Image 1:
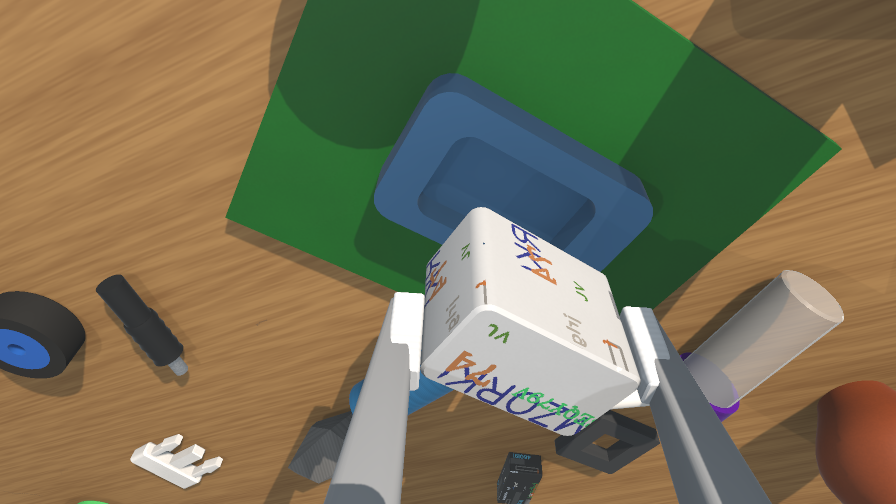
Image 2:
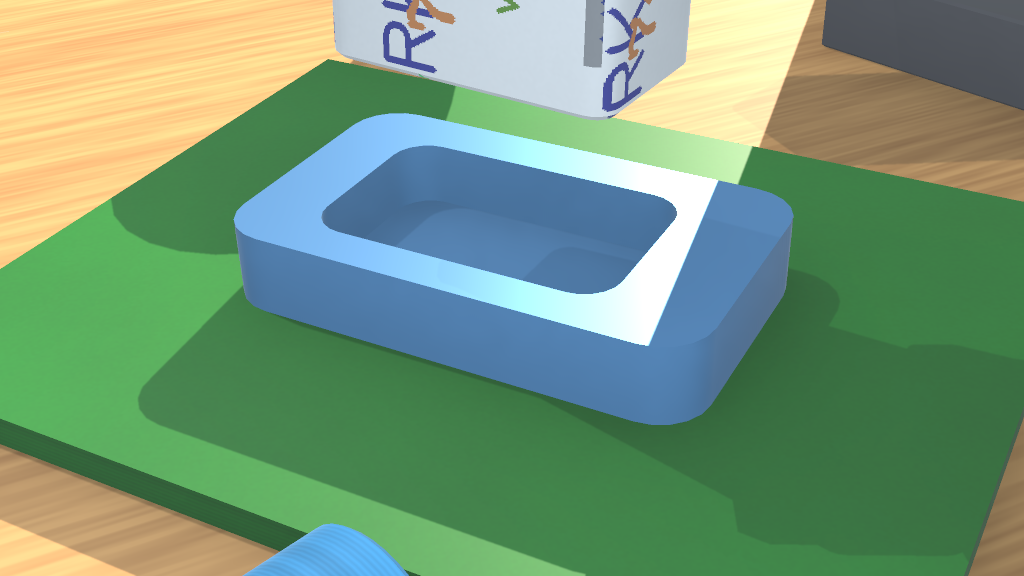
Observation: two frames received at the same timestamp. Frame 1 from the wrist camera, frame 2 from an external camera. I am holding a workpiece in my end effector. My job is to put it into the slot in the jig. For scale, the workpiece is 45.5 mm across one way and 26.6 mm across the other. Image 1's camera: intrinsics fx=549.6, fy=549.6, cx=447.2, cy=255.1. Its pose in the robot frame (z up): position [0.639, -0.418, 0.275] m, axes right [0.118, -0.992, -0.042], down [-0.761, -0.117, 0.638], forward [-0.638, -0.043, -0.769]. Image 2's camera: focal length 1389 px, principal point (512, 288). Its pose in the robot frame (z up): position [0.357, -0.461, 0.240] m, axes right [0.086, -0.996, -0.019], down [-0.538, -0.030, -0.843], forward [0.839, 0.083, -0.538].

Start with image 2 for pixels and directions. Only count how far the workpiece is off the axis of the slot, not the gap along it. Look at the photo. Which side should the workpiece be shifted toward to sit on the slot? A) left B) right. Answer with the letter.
A
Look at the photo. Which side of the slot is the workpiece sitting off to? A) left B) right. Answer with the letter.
B
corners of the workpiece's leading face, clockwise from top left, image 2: (333, 54), (431, 4), (686, 62), (603, 123)
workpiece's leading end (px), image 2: (509, 58)
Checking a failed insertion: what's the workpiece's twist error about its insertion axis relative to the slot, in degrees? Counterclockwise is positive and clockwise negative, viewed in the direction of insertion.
-3°
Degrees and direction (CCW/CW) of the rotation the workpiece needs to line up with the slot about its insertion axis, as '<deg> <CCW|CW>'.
3 CCW
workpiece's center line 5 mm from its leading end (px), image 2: (509, 25)
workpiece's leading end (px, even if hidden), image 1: (517, 273)
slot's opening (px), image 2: (498, 213)
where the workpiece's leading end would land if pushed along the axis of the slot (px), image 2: (512, 222)
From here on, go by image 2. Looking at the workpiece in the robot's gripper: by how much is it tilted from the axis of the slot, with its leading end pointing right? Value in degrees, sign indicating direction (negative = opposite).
-2
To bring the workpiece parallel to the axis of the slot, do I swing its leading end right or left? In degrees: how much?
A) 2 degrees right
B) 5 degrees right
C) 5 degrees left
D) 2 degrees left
A
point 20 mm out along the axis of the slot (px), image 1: (509, 248)
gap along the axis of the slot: 27 mm
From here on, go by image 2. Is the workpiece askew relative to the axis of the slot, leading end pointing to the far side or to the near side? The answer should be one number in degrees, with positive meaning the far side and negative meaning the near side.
-1
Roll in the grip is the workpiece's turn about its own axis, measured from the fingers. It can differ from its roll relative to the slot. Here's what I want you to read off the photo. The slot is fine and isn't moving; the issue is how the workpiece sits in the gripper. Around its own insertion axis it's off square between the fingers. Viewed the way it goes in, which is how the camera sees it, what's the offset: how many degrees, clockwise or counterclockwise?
29 degrees clockwise
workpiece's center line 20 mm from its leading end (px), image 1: (524, 325)
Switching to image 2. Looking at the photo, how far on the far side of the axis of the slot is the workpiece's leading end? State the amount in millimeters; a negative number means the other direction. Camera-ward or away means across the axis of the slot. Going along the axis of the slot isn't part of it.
-3
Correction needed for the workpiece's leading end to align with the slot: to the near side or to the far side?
far side
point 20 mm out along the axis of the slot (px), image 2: (495, 94)
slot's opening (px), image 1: (506, 207)
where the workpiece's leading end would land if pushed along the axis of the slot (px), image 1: (512, 216)
